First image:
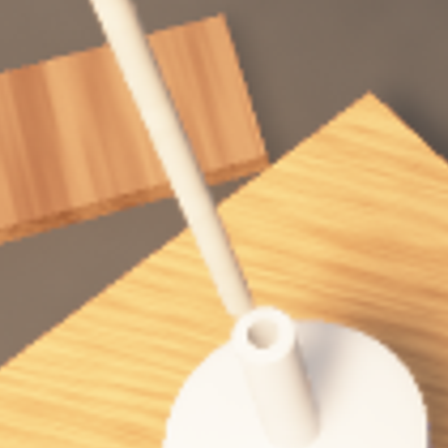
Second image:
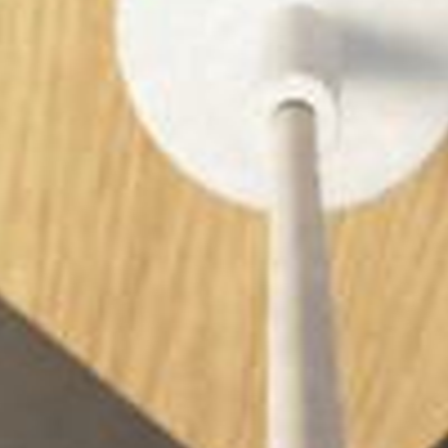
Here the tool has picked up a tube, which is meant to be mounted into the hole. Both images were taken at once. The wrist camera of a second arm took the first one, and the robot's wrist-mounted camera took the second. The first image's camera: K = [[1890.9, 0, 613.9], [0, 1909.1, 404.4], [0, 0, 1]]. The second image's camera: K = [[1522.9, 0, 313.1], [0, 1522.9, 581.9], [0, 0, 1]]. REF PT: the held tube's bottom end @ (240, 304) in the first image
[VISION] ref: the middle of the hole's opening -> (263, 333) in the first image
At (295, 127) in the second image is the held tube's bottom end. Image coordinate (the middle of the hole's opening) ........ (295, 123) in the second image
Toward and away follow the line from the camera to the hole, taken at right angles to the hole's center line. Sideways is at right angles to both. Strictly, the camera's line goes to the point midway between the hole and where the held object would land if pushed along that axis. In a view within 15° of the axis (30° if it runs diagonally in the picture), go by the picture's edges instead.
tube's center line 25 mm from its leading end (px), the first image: (198, 205)
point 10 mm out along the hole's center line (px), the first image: (252, 299)
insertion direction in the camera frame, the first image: [-0.01, 0.44, 0.90]
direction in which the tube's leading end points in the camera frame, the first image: [0.04, 0.46, 0.89]
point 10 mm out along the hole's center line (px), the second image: (293, 154)
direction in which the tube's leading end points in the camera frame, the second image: [-0.02, -0.50, 0.87]
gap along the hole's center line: 8.4 mm
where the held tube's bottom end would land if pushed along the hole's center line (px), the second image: (295, 102)
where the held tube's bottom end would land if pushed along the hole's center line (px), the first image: (249, 332)
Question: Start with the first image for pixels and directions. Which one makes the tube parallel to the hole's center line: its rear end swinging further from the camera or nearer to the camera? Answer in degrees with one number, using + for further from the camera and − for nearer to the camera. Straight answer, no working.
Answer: -2
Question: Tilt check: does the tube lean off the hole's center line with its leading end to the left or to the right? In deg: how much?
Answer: 2° right
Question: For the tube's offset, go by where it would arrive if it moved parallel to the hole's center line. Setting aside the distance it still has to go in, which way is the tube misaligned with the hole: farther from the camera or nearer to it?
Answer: Farther
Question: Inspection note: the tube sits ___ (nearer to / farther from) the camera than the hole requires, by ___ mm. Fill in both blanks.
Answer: Farther from, 0.9 mm
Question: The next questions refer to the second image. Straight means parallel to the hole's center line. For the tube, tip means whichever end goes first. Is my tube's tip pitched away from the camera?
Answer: Yes.
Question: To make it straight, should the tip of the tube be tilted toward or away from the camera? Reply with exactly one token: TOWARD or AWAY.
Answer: TOWARD
